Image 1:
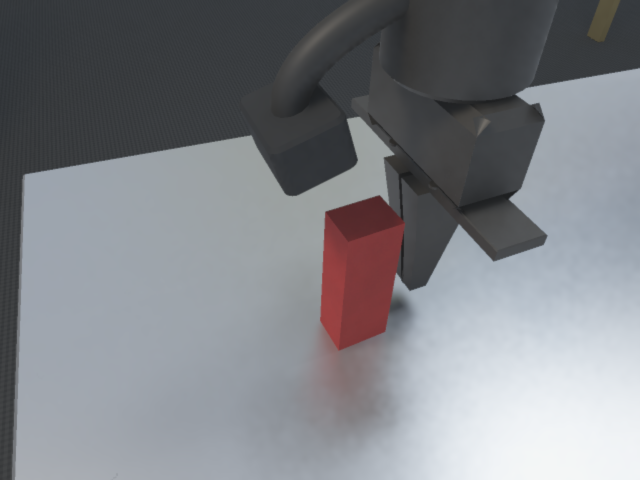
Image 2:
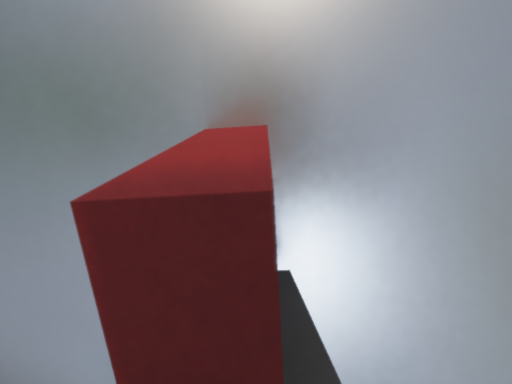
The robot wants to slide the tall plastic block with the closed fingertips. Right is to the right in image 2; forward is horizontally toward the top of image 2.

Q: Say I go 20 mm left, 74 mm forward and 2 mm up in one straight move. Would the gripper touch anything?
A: Yes
